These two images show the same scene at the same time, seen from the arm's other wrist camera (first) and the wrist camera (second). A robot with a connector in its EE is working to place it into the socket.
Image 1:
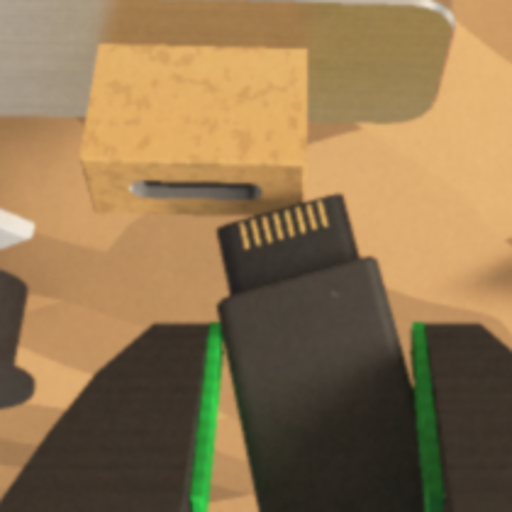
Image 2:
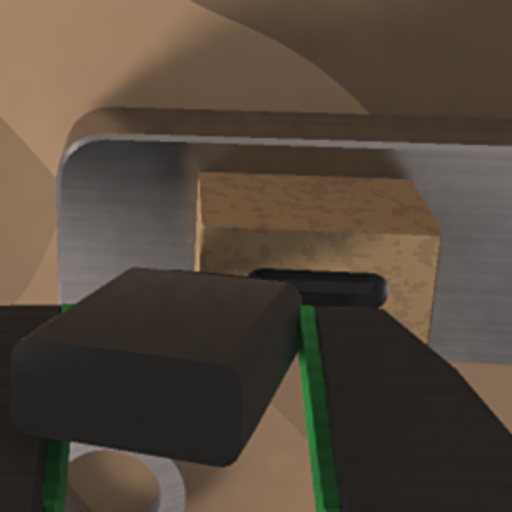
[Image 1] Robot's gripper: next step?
Swing the connector's back end 16° left and 14° closer to the camera, pivoting on its tip. Turn it 3° clockwise, as seen from its back end. Move the connector 12 mm left. Then push it straight in.
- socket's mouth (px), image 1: (196, 190)
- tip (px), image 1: (279, 211)
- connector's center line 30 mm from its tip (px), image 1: (335, 441)
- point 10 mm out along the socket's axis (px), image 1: (190, 258)
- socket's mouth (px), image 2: (316, 289)
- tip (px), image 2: (225, 294)
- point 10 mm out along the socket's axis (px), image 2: (326, 327)
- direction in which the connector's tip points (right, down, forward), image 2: [0.37, -0.05, 0.93]
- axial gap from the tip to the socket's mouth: 3 mm
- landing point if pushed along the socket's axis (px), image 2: (224, 283)
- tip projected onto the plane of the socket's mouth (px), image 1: (280, 192)

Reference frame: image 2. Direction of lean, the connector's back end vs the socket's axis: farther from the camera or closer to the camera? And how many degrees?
closer, 18°

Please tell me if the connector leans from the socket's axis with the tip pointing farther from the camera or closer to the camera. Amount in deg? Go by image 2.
farther, 18°
